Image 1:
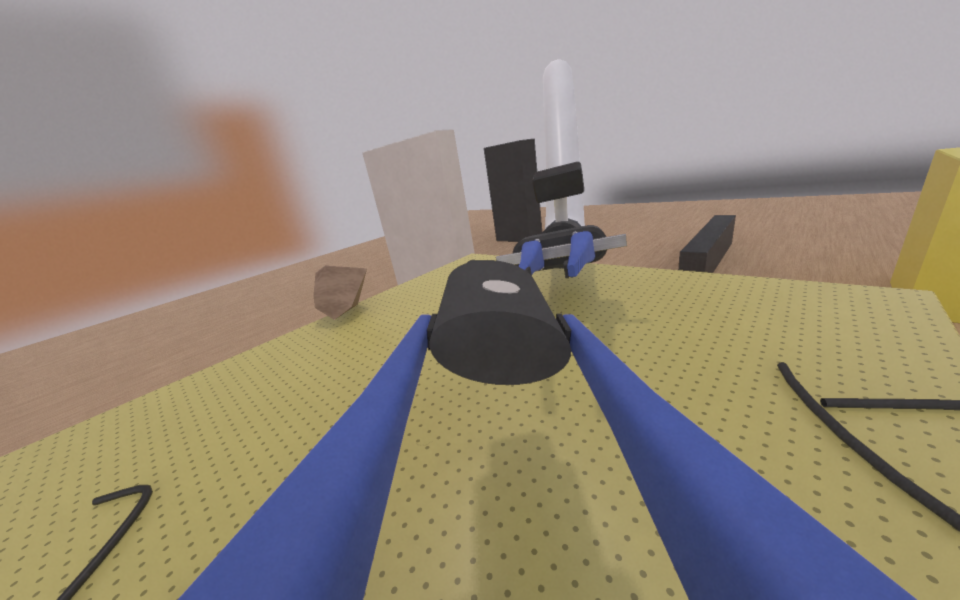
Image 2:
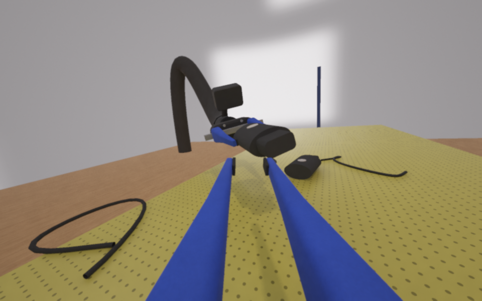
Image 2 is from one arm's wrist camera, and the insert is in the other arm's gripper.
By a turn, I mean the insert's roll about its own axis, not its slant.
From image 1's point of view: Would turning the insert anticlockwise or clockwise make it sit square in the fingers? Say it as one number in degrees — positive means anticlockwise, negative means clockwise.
+6
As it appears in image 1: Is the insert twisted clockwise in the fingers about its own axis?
Yes
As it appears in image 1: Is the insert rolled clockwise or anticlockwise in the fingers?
Clockwise
